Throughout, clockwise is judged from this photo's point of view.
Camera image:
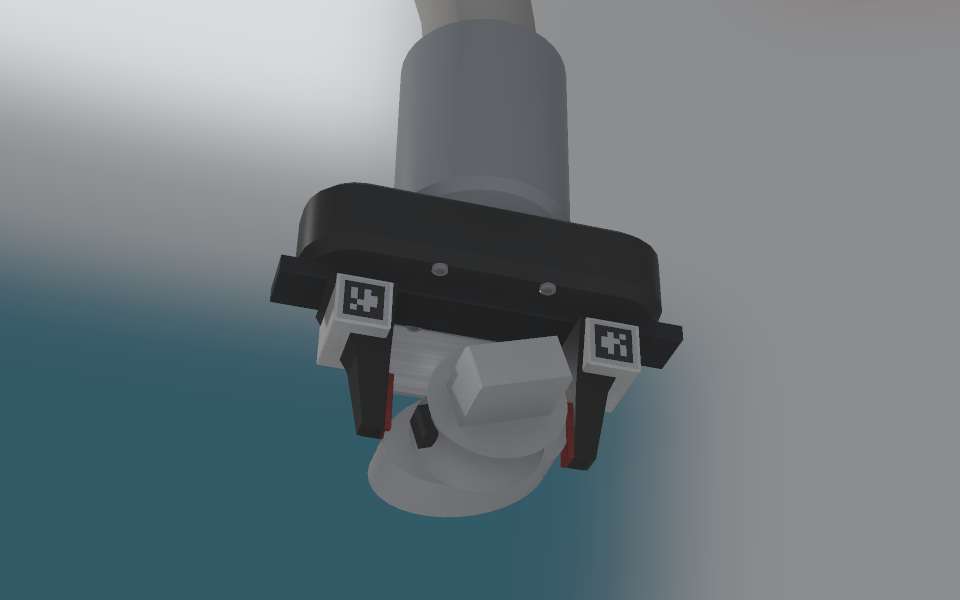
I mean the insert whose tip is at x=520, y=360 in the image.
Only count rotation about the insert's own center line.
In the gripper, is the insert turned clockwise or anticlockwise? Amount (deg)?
Anticlockwise, 18°
